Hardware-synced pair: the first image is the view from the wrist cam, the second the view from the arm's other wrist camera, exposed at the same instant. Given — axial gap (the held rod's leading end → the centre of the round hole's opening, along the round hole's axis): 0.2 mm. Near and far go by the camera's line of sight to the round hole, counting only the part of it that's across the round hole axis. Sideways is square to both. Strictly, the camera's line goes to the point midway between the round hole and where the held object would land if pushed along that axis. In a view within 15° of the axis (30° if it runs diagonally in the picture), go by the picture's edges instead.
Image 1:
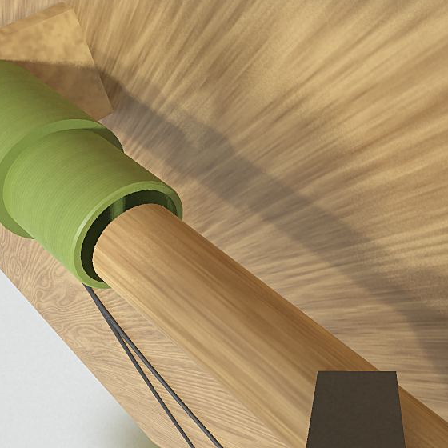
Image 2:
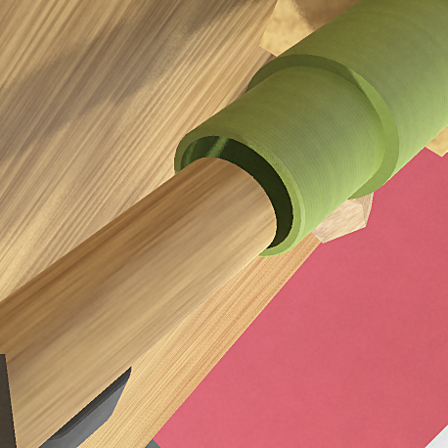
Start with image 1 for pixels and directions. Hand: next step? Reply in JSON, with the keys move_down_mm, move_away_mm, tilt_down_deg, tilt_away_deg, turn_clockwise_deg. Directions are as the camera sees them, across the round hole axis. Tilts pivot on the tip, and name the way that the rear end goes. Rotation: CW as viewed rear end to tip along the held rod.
{"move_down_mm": -0.5, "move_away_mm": 0.7, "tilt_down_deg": 0, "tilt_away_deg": 0, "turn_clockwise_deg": 0}
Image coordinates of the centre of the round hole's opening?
(132, 237)
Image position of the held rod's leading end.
(128, 237)
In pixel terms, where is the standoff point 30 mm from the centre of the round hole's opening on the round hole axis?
(245, 329)
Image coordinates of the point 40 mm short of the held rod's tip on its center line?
(286, 368)
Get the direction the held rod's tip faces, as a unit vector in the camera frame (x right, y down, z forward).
[-0.78, -0.48, 0.40]
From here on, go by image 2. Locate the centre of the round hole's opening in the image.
(232, 193)
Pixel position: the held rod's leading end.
(234, 199)
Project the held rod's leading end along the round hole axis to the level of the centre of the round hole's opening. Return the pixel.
(235, 198)
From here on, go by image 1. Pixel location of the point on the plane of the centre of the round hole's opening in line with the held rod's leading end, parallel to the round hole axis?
(128, 237)
